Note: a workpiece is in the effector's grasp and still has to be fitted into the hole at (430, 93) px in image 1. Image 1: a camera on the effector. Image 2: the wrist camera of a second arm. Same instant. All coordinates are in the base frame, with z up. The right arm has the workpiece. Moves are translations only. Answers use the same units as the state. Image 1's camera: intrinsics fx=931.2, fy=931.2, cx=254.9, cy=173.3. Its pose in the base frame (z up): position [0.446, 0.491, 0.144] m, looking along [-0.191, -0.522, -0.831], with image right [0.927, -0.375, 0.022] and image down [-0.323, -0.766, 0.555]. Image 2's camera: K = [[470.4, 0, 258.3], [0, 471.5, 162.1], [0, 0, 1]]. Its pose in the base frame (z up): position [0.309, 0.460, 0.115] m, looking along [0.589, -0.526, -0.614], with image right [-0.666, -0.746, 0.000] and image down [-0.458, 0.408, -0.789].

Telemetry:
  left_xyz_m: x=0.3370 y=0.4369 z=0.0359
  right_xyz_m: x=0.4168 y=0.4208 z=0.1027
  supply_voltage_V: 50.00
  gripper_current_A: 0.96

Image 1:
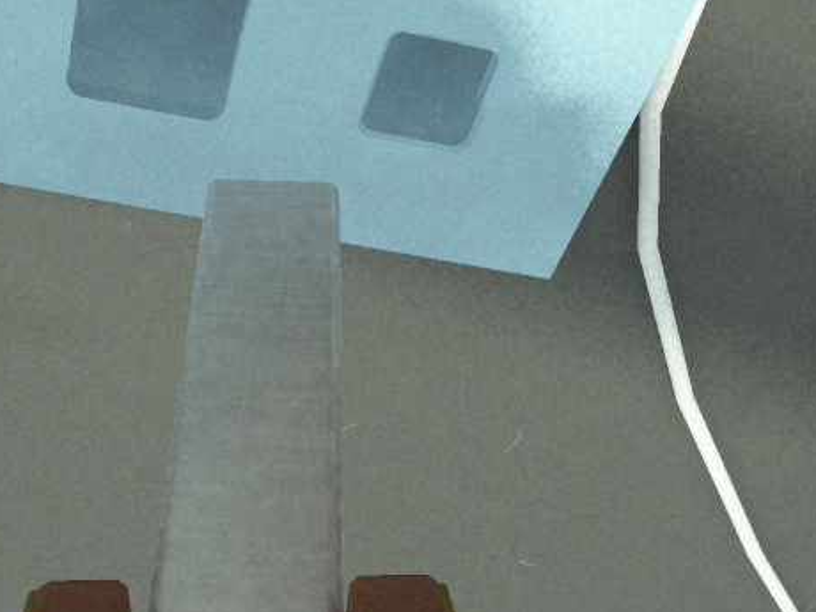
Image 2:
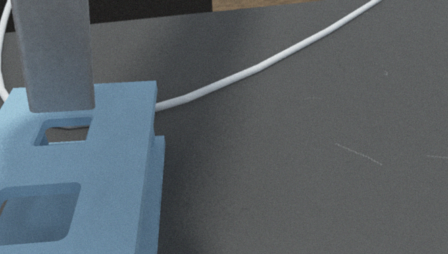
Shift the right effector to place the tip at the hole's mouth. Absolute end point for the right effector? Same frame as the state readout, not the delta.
x=0.4400 y=0.4168 z=0.0785
